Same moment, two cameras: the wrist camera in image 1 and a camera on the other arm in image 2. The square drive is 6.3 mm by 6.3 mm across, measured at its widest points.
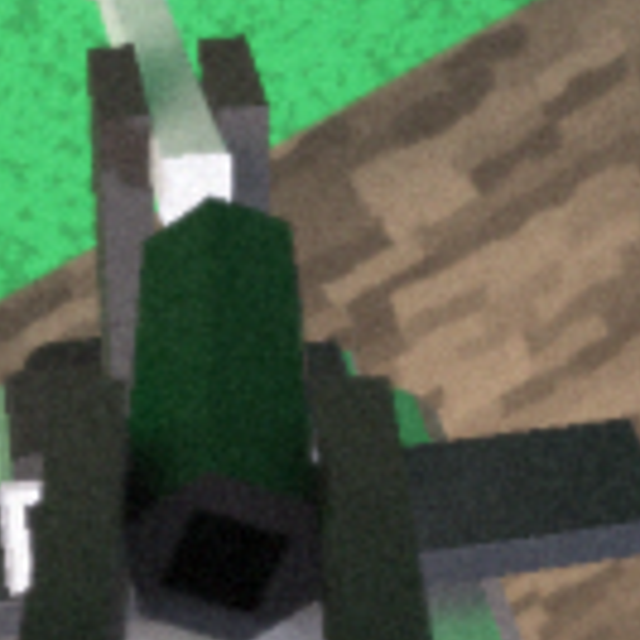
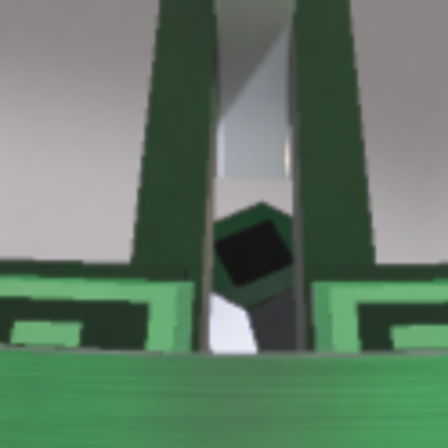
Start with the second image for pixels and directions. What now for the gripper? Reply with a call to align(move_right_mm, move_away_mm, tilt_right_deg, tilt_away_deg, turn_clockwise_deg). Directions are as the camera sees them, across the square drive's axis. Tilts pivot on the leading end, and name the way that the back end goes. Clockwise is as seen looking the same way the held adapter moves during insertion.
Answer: align(0.0, 0.2, -9, 0, -23)
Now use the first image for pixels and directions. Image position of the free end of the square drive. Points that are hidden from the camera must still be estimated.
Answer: [195, 188]
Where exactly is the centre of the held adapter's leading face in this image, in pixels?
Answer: [222, 268]
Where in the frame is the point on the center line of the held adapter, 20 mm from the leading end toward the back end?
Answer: [223, 392]
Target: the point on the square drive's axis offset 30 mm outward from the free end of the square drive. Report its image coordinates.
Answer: [252, 351]
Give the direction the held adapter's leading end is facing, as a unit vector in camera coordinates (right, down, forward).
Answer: [0.00, -0.41, 0.91]
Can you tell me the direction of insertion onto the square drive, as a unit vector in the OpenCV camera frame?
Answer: [-0.16, -0.40, 0.90]
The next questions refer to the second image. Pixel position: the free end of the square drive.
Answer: [253, 152]
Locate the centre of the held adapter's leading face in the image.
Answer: [253, 253]
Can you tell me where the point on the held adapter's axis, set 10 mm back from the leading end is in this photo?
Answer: [267, 307]
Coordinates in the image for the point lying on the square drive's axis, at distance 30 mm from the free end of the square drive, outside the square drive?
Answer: [253, 328]
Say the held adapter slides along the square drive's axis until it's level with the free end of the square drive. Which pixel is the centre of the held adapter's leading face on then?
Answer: [253, 153]
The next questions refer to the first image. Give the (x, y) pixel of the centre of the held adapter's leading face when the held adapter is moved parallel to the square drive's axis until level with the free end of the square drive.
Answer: [195, 190]
